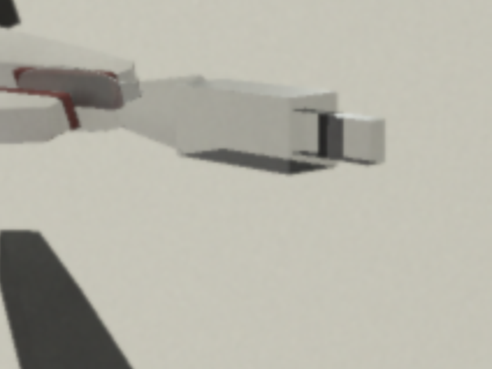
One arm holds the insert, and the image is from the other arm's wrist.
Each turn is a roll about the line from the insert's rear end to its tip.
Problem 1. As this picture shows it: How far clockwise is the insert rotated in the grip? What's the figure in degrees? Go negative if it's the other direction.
18

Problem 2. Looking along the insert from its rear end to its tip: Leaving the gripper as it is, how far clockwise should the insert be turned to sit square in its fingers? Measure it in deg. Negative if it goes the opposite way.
18

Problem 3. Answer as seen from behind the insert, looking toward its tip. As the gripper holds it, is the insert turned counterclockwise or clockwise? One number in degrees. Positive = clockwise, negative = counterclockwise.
-18

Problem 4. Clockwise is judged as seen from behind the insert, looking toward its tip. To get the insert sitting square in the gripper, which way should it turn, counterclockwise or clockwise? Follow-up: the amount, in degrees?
Clockwise, 18 degrees
